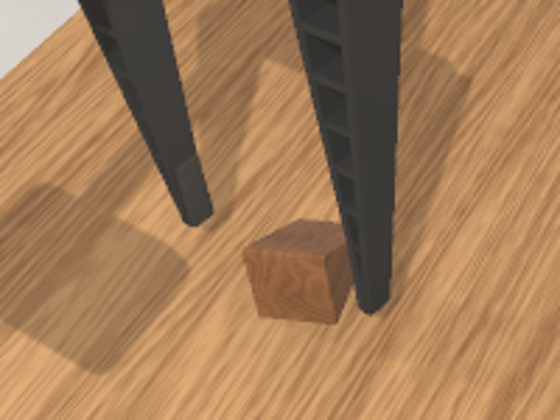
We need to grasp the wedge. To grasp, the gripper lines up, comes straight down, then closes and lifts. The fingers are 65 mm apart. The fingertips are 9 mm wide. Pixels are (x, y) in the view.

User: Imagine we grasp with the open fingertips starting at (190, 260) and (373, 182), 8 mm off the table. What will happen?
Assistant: It slips out as the fingers close.
